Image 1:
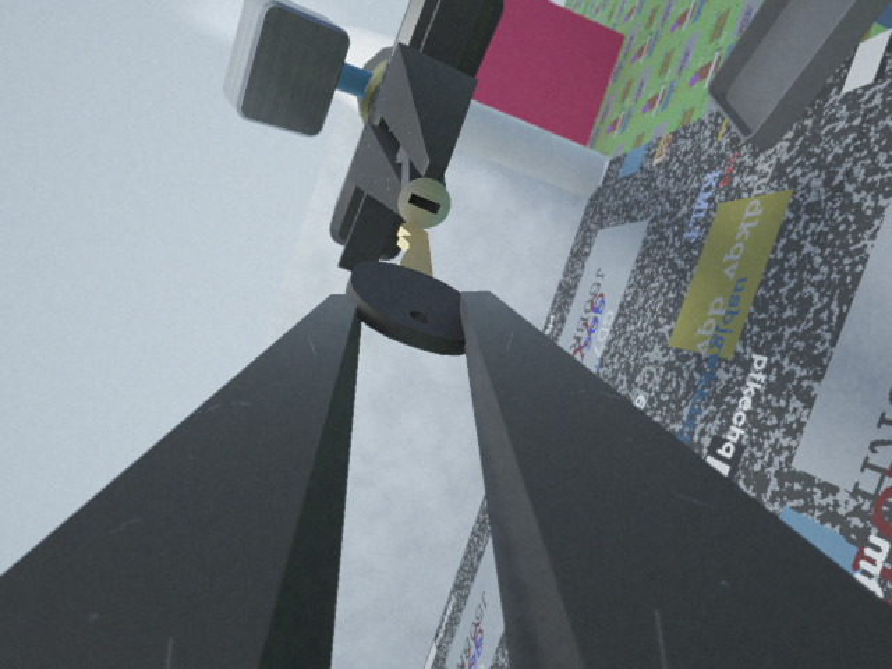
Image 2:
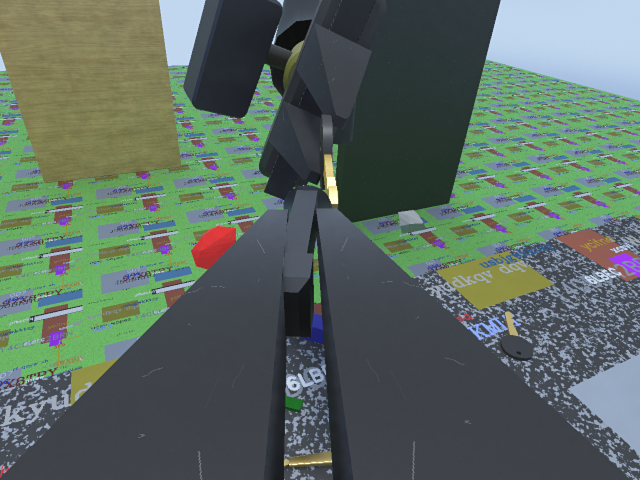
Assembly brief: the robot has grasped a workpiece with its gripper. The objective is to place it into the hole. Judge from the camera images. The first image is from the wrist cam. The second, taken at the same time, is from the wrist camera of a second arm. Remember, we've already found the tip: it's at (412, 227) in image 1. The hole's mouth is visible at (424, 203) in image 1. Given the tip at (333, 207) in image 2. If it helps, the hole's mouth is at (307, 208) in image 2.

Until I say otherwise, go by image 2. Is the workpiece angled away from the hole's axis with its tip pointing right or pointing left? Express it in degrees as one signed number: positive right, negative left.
6
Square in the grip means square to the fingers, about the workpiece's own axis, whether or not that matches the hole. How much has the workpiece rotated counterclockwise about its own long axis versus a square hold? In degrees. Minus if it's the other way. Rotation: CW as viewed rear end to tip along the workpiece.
-23
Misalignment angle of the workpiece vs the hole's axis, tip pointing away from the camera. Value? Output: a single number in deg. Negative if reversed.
1
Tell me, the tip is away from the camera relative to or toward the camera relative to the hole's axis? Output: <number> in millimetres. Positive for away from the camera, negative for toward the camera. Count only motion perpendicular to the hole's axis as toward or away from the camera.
-1
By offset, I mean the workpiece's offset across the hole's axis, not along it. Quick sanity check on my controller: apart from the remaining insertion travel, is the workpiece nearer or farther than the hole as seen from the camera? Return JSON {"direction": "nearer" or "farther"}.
{"direction": "nearer"}
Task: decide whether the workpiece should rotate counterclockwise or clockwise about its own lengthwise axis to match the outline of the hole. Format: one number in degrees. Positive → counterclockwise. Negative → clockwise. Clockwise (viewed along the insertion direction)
-1
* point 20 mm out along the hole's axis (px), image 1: (426, 236)
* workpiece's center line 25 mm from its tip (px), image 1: (414, 263)
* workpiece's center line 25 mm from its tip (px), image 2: (328, 174)
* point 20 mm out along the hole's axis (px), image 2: (312, 182)
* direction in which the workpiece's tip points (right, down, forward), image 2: [0.04, 0.50, -0.86]
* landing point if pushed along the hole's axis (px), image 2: (333, 207)
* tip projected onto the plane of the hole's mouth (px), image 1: (412, 227)
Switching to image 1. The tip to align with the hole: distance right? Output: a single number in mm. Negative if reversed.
3
